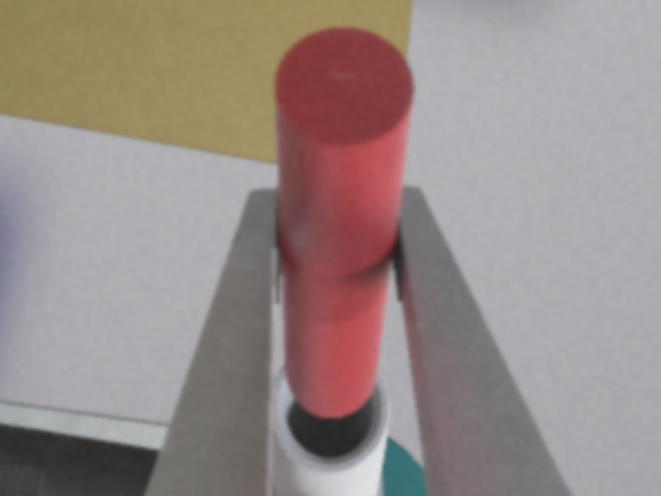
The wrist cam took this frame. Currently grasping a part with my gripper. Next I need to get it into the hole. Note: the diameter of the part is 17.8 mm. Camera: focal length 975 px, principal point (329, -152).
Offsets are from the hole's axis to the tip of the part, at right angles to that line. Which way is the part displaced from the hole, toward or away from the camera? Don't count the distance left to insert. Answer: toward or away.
away

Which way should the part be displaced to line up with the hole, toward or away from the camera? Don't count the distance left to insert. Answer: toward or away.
toward
